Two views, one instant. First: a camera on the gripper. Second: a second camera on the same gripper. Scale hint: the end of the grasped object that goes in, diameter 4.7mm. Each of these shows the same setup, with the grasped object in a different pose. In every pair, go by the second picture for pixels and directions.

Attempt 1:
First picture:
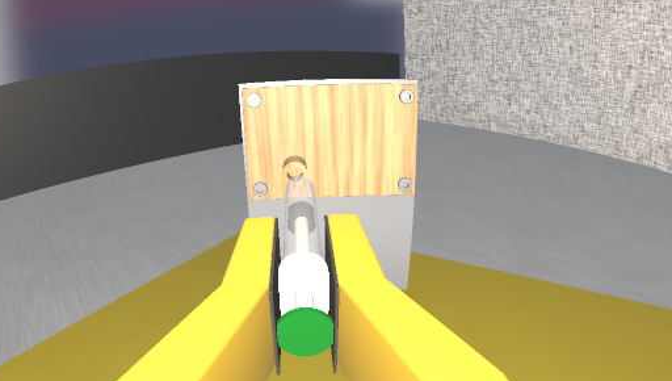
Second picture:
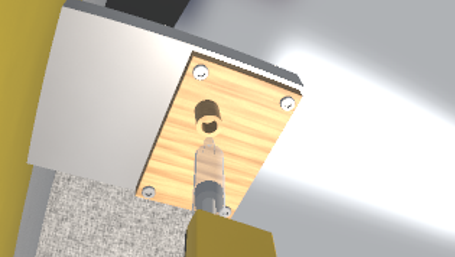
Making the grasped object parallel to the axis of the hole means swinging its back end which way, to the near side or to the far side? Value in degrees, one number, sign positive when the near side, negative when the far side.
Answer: -2.8
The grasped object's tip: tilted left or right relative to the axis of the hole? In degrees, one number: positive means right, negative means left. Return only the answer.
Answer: +4.7
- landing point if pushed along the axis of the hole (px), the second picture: (207, 130)

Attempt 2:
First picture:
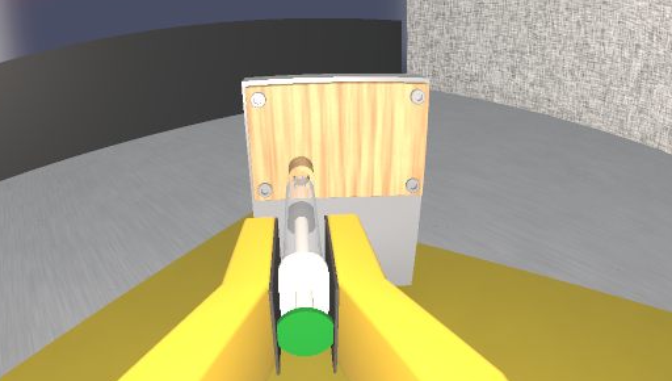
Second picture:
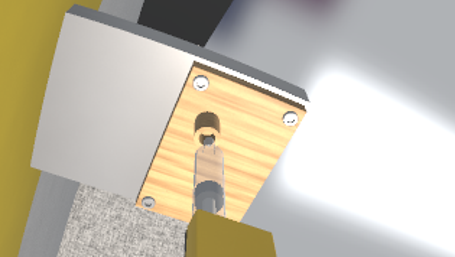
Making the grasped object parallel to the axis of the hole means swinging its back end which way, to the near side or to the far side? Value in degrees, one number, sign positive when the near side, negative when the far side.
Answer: +0.1
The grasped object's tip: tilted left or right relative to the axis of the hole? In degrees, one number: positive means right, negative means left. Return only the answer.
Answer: -0.2
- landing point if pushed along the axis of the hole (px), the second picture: (209, 137)

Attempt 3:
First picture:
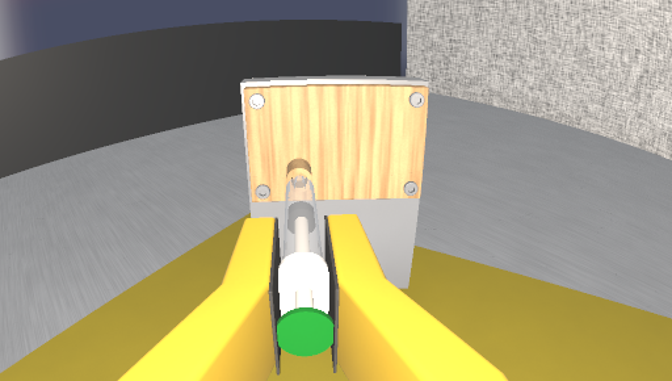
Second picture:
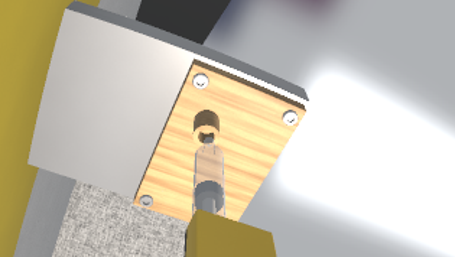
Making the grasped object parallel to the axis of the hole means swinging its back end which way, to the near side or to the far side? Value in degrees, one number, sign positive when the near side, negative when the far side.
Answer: 0.0
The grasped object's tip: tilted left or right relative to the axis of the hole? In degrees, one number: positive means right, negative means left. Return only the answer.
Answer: 0.0
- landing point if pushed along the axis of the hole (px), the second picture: (209, 138)

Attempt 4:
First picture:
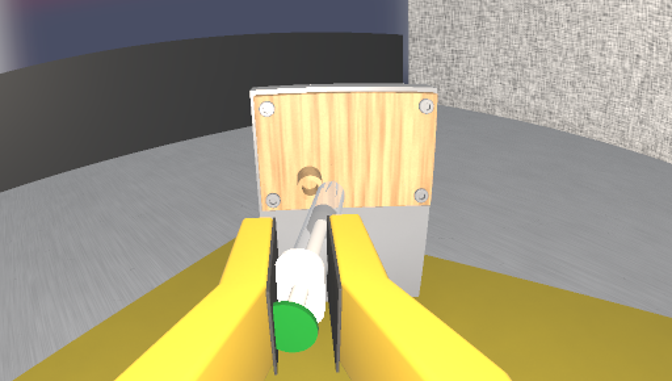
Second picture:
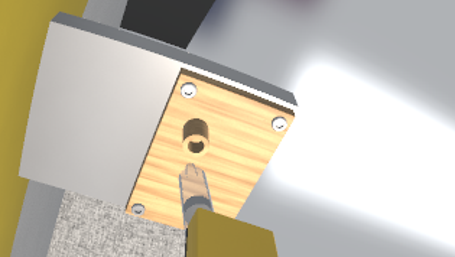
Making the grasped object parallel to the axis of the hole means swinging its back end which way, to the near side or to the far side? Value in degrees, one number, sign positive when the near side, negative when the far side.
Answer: -10.1
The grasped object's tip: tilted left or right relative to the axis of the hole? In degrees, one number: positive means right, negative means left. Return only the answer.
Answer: -4.5
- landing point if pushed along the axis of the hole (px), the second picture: (190, 165)
